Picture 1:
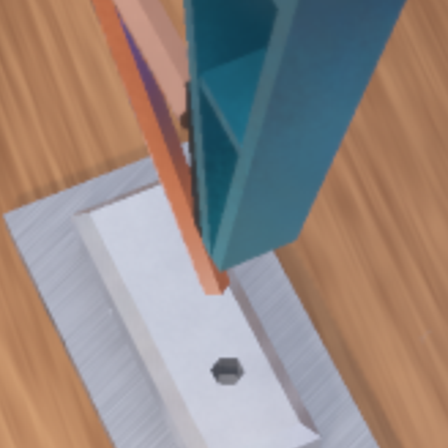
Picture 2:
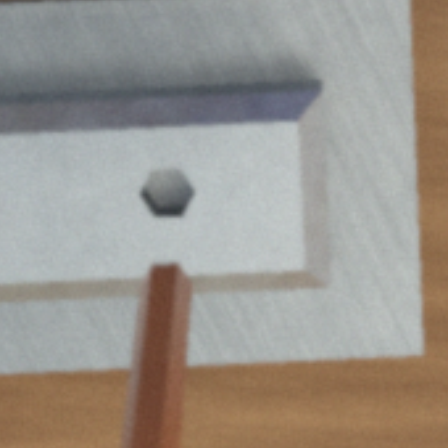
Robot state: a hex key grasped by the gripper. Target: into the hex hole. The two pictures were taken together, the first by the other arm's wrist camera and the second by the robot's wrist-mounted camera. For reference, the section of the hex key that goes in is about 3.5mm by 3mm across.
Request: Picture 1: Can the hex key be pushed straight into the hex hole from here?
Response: Not yet. Tilt the hex key's tail end 8° to the right and 4° away from the viewer, pivoting on its leading end. Move the hex key 0.0010 m to the right and 0.0016 m away from the viewer. Then push it straight in.
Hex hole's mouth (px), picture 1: [227, 371]
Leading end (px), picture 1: [215, 283]
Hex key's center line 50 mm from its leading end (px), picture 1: [122, 35]
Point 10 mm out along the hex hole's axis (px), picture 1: [225, 330]
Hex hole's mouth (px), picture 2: [167, 193]
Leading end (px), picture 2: [166, 283]
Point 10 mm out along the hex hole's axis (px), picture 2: [159, 221]
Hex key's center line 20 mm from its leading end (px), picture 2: [153, 410]
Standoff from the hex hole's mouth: 0.0232 m
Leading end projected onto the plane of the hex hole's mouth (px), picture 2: [183, 212]
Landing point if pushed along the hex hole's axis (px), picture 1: [219, 383]
